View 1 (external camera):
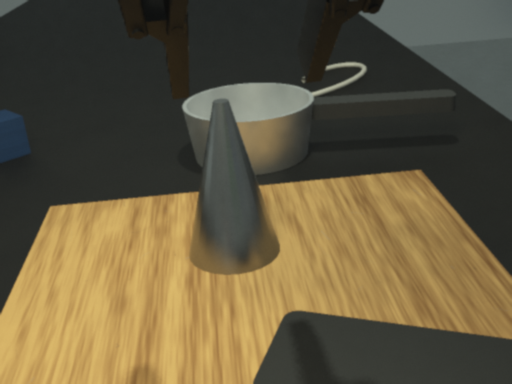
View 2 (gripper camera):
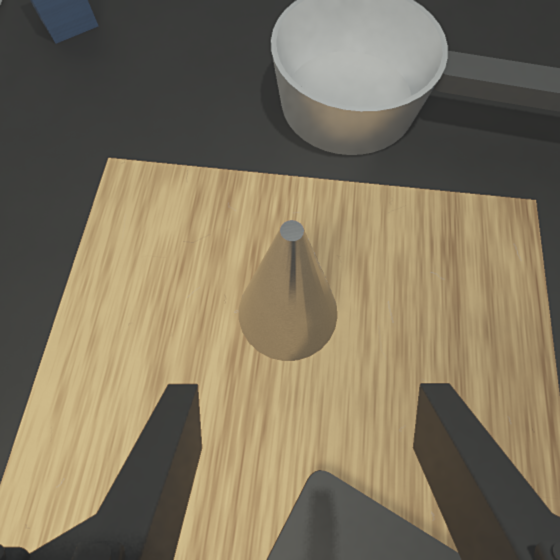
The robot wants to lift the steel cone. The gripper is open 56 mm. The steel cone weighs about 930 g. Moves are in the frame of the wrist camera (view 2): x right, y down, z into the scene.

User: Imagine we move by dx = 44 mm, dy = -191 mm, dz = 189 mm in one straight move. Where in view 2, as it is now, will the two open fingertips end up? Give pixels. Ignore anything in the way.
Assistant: (313, 55) and (393, 55)

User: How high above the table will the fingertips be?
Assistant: 36 mm

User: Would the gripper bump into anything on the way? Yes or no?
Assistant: Yes

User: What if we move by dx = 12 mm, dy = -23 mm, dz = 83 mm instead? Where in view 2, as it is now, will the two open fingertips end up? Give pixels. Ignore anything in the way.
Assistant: (260, 308) and (384, 307)

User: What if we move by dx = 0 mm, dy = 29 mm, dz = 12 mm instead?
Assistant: (208, 503) and (403, 503)

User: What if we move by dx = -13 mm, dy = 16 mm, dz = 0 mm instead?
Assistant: (150, 477) and (366, 477)

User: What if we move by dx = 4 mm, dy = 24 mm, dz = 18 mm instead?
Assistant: (225, 477) and (411, 476)

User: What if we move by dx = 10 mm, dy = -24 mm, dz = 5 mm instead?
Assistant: (242, 321) and (448, 321)

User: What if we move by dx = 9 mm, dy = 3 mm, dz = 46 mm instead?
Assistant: (248, 385) and (401, 384)

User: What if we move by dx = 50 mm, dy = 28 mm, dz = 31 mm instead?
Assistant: (367, 473) and (536, 473)
